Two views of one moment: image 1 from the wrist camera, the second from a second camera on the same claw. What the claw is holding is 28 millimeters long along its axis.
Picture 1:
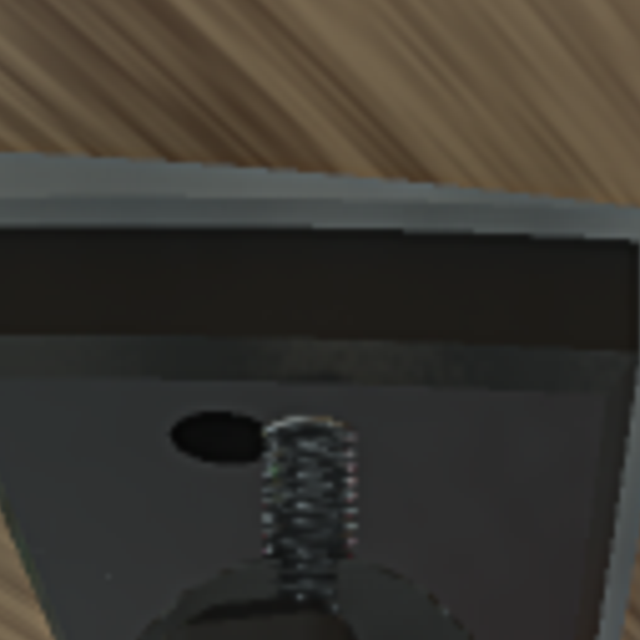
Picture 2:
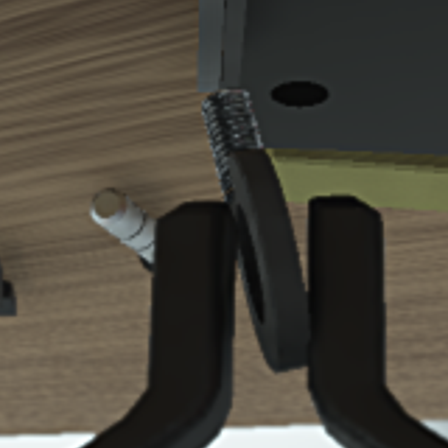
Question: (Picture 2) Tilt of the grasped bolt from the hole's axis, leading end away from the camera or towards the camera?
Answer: Away
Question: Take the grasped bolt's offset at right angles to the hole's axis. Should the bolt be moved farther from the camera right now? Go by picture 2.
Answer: Yes
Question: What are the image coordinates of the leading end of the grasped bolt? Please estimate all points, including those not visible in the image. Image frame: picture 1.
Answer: [310, 428]
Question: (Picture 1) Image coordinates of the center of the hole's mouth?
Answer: [223, 438]
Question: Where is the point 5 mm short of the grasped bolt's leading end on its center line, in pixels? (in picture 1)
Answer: [308, 520]
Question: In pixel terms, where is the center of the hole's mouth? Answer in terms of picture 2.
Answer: [299, 94]
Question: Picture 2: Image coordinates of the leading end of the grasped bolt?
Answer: [224, 99]
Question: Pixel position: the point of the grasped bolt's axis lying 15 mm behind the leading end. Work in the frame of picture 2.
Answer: [259, 237]
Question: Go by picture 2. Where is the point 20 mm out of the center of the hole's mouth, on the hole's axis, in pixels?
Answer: [300, 276]
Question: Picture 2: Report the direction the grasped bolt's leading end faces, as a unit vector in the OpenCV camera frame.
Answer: [-0.24, -0.94, 0.25]
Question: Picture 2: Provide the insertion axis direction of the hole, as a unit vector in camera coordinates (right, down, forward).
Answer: [0.00, -0.97, 0.23]
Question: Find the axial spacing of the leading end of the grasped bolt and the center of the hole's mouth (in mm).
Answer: 3.8
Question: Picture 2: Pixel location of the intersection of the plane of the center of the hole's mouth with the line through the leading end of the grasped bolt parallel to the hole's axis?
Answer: [225, 66]
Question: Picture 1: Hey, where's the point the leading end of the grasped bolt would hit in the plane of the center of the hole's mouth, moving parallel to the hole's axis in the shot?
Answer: [315, 368]
